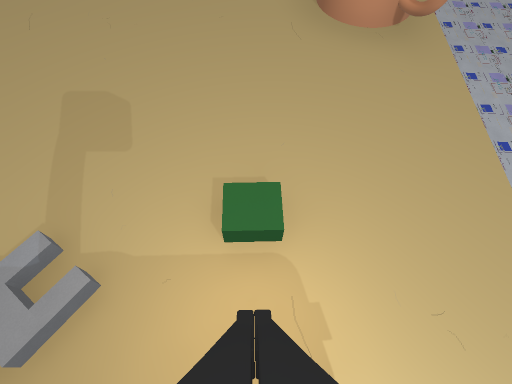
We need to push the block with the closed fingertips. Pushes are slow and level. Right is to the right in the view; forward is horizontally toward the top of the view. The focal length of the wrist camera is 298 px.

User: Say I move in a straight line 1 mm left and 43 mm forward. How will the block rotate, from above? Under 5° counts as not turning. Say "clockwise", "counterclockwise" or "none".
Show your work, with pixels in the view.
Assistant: The push goes from (254, 322) to (252, 231).
In the view, it goes mostly up.
The center of mass is at (252, 211).
The push's line passes through the center of mass.
Pushing up, through the center of mass, slides it with almost no turn.
Answer: none
